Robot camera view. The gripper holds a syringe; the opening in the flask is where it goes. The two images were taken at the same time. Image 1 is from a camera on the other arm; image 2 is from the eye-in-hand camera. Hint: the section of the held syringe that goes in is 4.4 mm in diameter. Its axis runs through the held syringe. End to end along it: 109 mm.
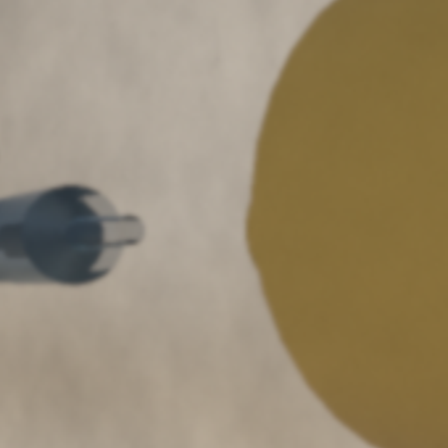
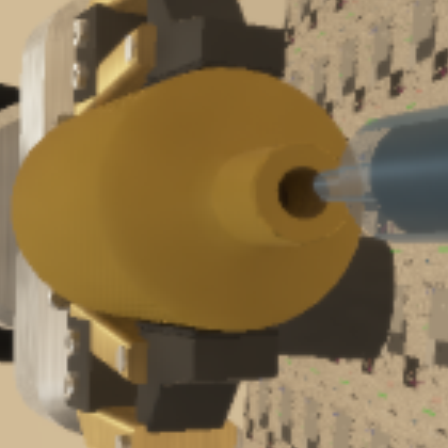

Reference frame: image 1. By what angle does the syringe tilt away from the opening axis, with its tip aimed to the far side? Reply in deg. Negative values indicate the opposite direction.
0
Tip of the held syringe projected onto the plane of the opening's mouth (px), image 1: [239, 217]
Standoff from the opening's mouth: 26.2 mm
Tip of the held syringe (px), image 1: [130, 230]
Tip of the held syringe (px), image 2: [328, 185]
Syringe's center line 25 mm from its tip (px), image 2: [431, 176]
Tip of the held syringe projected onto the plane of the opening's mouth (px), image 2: [249, 195]

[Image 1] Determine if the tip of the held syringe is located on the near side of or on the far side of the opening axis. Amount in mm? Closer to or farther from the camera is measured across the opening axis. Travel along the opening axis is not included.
Near side, 7.1 mm

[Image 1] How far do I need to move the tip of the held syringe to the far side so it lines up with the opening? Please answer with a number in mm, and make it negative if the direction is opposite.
7.1
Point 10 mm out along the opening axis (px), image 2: [333, 189]

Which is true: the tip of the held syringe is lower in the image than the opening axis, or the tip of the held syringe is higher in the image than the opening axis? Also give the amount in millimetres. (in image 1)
Higher, 1.9 mm
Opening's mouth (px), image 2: [304, 192]
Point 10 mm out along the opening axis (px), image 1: [256, 235]
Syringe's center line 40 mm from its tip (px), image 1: [23, 239]
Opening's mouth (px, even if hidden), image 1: [305, 231]

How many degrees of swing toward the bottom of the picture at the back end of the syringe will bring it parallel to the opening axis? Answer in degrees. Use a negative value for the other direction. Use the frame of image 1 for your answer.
1

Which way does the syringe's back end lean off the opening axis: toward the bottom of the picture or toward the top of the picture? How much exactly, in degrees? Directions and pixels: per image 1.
Up, 1 deg

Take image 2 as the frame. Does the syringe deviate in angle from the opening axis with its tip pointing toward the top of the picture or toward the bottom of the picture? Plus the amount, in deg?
Up, 1 deg

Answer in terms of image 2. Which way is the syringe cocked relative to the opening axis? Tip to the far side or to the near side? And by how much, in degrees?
0 deg
